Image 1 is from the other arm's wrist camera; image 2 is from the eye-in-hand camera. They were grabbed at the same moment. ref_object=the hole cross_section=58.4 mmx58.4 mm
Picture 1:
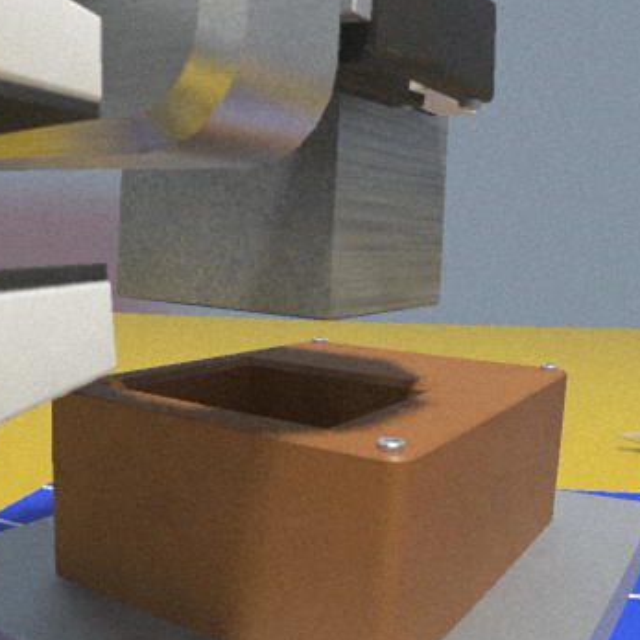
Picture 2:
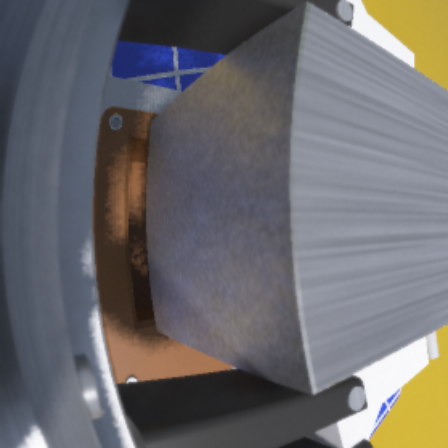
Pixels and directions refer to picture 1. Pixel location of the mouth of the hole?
x=279, y=385
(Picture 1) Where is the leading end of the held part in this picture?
x=284, y=301
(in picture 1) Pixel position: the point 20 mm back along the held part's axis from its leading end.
x=288, y=218
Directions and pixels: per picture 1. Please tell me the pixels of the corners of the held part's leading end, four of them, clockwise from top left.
x=116, y=296, x=254, y=287, x=439, y=304, x=329, y=321
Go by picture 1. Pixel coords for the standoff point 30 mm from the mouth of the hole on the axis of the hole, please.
x=285, y=263
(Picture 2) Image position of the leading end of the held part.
x=225, y=223
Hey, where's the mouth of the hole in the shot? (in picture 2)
x=201, y=226
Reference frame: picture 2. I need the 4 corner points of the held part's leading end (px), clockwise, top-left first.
x=151, y=121, x=290, y=145, x=297, y=300, x=156, y=330
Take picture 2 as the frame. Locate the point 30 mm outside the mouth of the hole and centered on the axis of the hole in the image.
x=240, y=219
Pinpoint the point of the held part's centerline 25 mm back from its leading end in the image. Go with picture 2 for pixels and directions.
x=266, y=216
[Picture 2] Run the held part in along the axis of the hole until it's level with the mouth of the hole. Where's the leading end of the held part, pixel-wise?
x=200, y=227
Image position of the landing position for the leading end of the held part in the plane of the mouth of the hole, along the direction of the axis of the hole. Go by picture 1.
x=280, y=386
